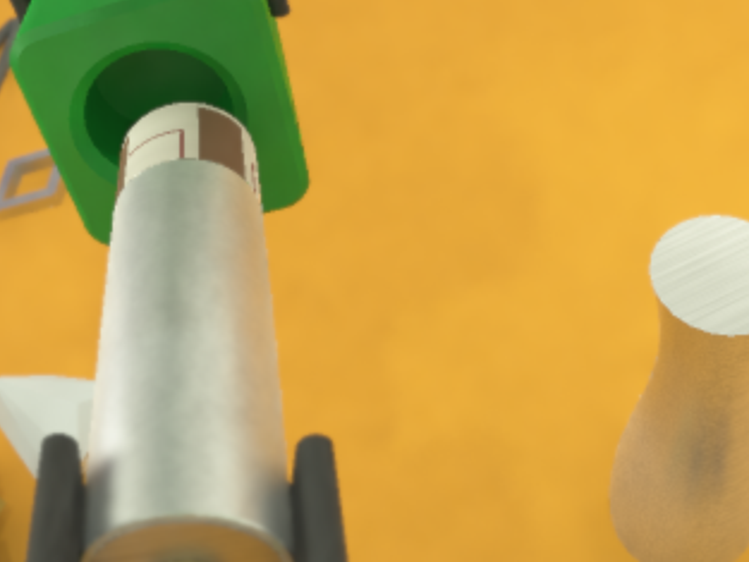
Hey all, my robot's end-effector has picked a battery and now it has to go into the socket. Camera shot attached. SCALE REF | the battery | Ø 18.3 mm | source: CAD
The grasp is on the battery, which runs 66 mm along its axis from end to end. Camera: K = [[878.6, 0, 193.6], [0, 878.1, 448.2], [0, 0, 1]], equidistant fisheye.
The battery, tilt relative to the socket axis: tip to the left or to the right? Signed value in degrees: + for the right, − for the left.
0
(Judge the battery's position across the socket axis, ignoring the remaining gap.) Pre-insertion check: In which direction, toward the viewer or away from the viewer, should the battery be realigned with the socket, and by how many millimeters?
Toward the viewer, 3.5 mm
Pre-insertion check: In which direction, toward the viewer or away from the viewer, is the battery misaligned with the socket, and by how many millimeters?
Away from the viewer, 3.5 mm
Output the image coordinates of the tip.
(188, 160)
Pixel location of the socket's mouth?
(158, 122)
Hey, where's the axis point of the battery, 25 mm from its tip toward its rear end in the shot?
(187, 274)
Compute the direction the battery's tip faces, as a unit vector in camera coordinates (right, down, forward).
[0.00, -0.77, 0.64]
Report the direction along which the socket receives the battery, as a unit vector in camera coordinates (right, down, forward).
[0.00, -0.77, 0.64]
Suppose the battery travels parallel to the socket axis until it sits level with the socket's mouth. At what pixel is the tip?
(188, 144)
